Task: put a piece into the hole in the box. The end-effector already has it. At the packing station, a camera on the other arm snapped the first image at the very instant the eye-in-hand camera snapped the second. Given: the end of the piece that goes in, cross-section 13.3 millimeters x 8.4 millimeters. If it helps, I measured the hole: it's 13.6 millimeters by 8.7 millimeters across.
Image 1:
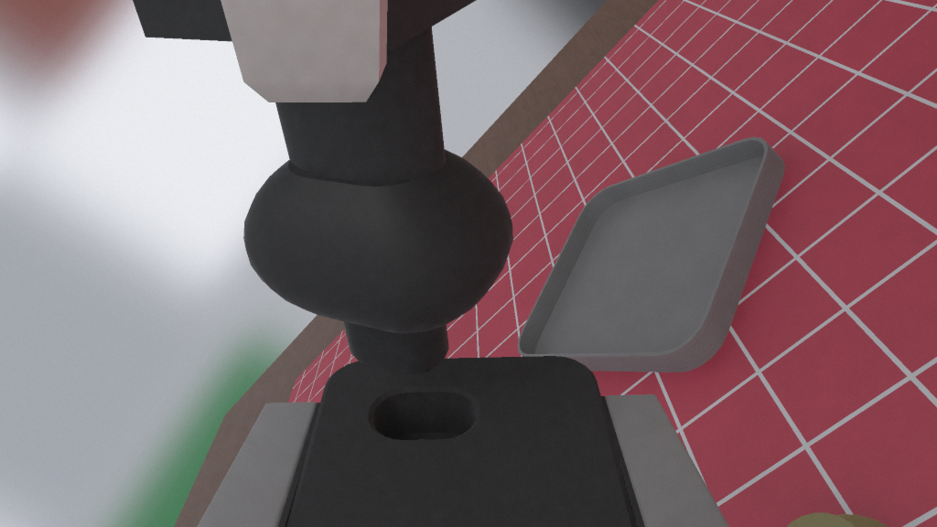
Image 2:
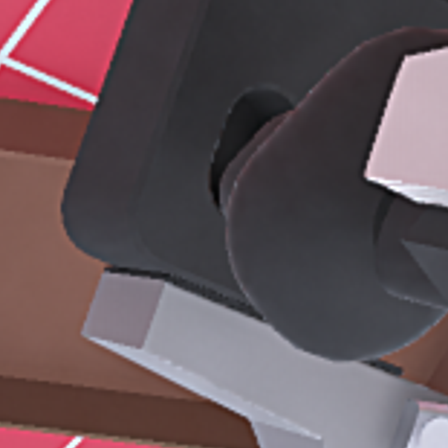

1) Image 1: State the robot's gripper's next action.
Tilt the piece's rear end 4° right and 2° away from the camera, pivoting on its tip. Turn it 24° counterclockwise, as seen from its rear end. Move the piece 3 mm right and 3 mm toward the camera. Then push it straight in.

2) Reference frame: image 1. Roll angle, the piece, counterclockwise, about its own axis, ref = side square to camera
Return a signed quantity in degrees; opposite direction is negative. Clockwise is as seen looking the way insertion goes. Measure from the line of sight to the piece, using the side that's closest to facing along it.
-35
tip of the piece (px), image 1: (399, 348)
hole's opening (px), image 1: (424, 411)
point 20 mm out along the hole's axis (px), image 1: (415, 283)
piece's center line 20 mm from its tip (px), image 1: (375, 212)
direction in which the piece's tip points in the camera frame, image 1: [0.07, 0.83, 0.55]
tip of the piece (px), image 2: (270, 174)
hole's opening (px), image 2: (258, 154)
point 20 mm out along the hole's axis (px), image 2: (375, 158)
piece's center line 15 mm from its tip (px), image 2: (366, 191)
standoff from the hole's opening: 8 mm
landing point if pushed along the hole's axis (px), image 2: (226, 171)
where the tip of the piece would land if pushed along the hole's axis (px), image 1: (404, 397)
